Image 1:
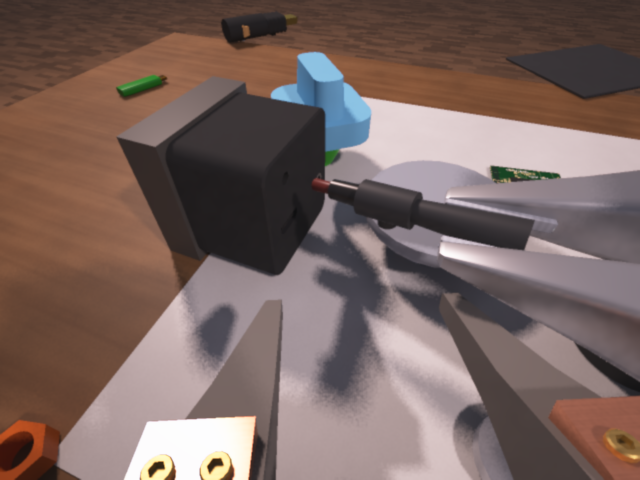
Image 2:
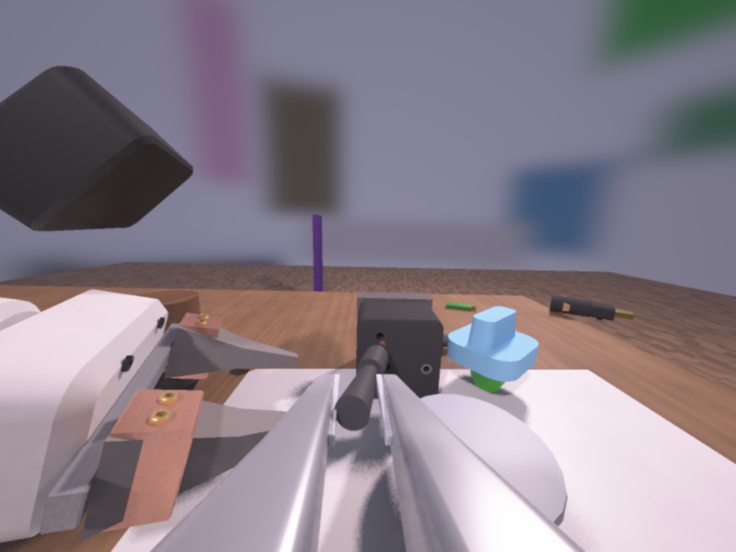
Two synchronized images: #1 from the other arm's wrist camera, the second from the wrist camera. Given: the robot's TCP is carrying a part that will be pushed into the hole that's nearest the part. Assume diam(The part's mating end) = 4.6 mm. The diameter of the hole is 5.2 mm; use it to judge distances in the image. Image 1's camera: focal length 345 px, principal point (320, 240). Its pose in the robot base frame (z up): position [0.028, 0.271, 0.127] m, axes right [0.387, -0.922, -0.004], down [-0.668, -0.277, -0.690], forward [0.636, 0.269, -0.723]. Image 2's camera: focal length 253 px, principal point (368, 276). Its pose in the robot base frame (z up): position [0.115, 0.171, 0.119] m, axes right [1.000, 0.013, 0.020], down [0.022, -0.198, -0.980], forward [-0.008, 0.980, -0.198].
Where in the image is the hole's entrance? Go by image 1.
(285, 178)
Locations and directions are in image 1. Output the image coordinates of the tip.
(314, 184)
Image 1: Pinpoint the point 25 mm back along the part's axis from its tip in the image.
(375, 200)
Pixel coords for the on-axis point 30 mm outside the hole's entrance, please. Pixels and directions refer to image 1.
(360, 197)
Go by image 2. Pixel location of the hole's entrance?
(380, 336)
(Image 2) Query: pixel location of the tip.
(381, 344)
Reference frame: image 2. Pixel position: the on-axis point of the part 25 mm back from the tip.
(375, 360)
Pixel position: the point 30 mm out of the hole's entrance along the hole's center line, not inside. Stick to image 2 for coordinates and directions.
(381, 360)
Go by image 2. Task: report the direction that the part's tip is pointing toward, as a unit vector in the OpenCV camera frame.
[0.20, -0.05, 0.98]
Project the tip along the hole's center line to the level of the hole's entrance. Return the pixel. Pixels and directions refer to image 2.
(381, 336)
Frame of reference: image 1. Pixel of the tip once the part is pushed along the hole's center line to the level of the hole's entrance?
(286, 176)
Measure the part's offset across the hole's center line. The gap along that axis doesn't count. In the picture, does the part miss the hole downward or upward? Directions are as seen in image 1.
It misses upward in the picture.
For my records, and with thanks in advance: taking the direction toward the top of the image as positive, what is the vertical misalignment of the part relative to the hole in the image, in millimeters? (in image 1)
+0.7 mm
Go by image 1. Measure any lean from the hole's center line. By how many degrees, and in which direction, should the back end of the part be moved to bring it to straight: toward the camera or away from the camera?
13°, away from the camera
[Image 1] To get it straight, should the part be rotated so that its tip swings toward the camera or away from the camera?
Toward the camera
